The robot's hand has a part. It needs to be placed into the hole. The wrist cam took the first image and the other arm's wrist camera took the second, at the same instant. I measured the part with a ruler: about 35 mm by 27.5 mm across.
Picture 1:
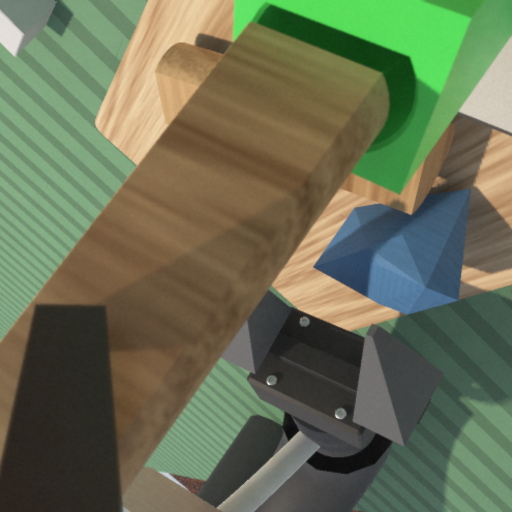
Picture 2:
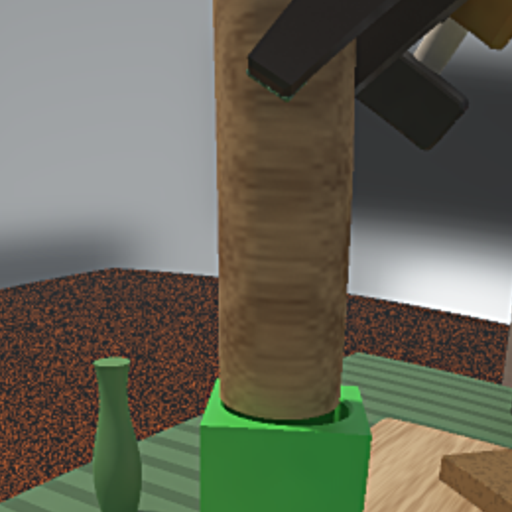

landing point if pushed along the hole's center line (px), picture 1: (316, 75)
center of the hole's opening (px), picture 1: (325, 78)
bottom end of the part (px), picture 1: (309, 84)
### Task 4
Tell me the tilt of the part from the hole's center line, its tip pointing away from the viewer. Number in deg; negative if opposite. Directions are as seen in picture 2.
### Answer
5
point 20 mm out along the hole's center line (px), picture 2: (289, 336)
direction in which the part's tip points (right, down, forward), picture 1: [0.58, -0.80, 0.16]
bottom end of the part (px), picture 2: (279, 394)
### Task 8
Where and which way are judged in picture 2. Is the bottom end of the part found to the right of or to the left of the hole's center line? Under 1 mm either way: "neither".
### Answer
left
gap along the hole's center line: 2.7 mm
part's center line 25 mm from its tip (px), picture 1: (242, 174)
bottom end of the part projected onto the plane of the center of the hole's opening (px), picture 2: (279, 403)
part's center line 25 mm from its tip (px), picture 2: (282, 311)
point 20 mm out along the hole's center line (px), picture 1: (273, 144)
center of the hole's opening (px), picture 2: (287, 403)
